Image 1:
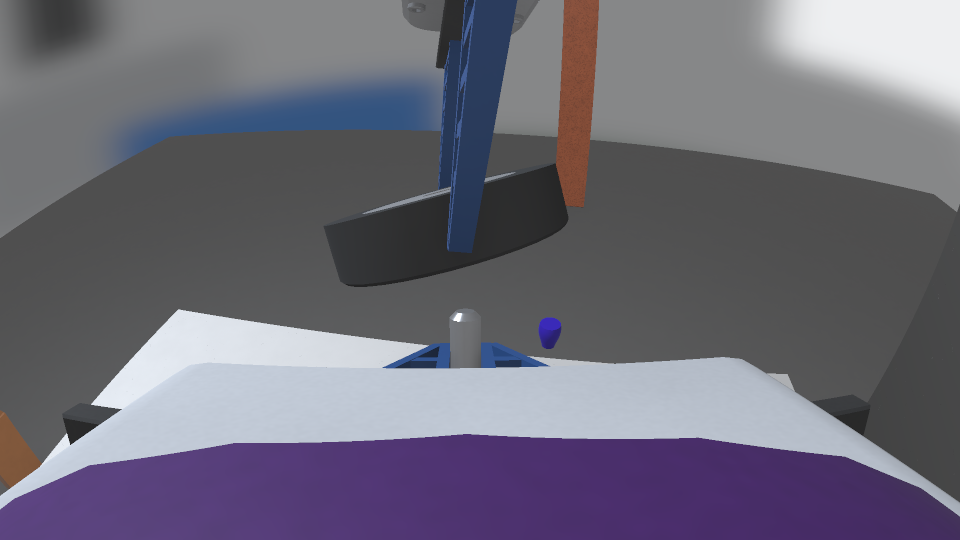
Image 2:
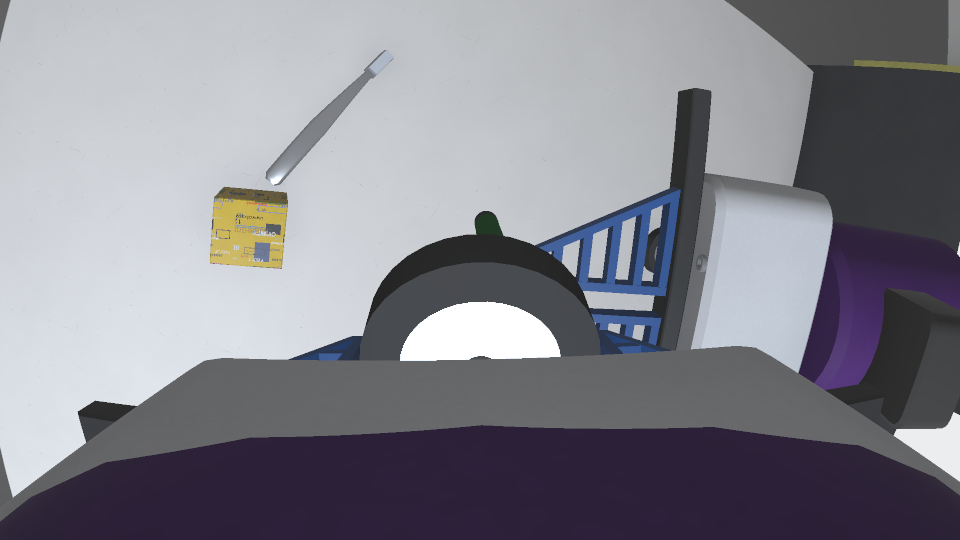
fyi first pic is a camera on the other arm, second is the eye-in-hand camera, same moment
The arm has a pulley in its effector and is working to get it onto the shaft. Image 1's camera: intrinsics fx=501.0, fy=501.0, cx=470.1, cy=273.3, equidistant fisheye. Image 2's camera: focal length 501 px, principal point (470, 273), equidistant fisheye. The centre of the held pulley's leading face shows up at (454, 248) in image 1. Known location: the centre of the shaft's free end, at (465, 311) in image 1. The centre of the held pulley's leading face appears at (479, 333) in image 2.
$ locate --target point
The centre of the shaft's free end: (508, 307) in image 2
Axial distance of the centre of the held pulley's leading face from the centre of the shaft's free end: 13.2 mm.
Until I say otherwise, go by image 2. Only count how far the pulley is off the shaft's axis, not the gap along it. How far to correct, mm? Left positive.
-8.6 mm
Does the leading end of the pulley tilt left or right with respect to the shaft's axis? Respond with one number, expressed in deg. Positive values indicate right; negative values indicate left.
3
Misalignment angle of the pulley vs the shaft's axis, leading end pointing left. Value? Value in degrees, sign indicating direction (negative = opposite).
-3
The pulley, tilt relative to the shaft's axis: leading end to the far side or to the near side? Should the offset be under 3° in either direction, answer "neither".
Near side
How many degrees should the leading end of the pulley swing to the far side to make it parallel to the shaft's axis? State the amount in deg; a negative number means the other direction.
14
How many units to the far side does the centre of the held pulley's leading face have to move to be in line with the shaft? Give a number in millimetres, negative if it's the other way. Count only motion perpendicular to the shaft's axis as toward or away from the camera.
-0.6
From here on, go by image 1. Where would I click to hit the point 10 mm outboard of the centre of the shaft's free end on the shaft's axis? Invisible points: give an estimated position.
(464, 267)
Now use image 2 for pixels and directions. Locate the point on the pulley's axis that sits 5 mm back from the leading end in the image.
(479, 345)
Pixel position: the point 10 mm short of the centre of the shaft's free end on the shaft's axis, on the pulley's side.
(511, 320)
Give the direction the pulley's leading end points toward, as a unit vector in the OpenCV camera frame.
[-0.01, -0.50, 0.87]
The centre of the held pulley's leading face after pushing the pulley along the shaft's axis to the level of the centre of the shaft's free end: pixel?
(477, 315)
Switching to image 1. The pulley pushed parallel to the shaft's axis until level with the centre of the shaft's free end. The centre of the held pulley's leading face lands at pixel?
(454, 302)
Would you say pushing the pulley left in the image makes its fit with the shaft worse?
Yes
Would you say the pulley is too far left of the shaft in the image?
Yes
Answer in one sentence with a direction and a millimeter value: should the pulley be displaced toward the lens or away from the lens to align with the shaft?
It should be displaced 8.3 mm toward the lens.
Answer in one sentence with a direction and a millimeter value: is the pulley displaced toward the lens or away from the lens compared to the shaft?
It is displaced 8.3 mm away from the lens.
